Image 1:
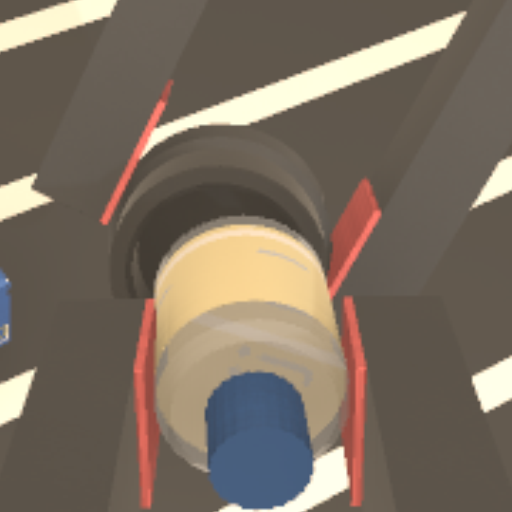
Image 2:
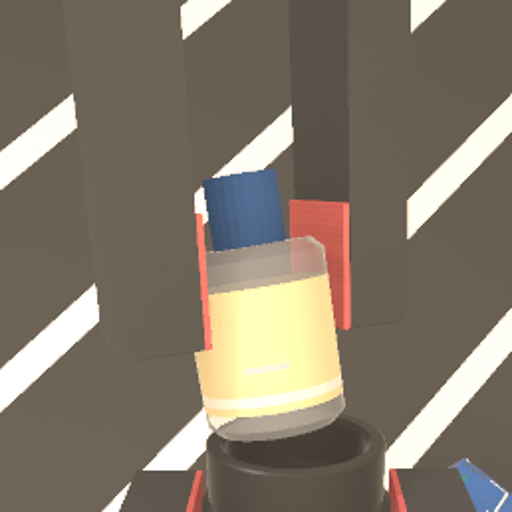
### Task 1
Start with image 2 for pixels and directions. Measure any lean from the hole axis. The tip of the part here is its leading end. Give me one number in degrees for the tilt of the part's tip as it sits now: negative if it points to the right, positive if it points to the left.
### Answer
-8°
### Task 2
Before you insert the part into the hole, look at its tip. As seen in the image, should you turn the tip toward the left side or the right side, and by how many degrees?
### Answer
The left side, 8 degrees
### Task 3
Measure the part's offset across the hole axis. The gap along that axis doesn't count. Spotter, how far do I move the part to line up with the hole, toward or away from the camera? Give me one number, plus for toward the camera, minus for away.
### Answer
-1 mm
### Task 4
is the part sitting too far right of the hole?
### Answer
no
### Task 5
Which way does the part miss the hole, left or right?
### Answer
left
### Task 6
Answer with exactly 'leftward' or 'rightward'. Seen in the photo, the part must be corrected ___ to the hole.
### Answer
rightward
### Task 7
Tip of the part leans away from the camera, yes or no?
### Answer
No
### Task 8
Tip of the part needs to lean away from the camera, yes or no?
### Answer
Yes
